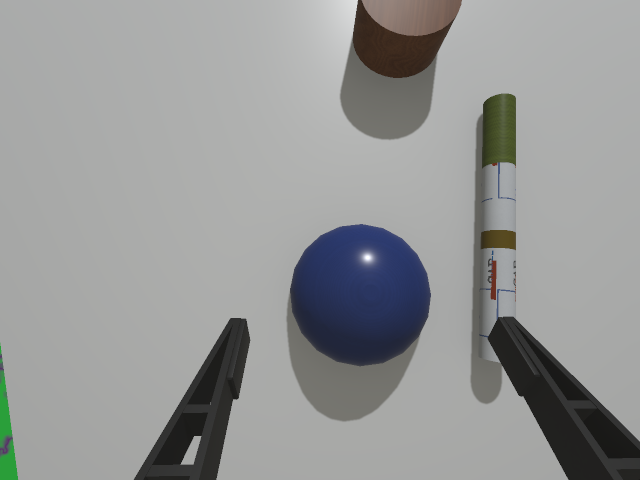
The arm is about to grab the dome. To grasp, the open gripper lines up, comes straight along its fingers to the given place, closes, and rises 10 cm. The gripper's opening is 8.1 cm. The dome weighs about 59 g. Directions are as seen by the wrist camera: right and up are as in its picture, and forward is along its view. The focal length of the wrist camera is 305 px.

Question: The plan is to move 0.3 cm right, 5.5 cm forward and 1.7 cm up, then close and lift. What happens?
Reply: It's held firmly, and lifts cleanly.

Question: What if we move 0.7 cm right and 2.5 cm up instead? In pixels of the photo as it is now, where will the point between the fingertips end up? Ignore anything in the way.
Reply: (390, 252)

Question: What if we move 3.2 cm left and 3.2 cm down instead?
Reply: (276, 425)

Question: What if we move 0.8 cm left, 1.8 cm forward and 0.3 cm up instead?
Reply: (343, 306)

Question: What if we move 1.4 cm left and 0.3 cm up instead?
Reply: (329, 319)
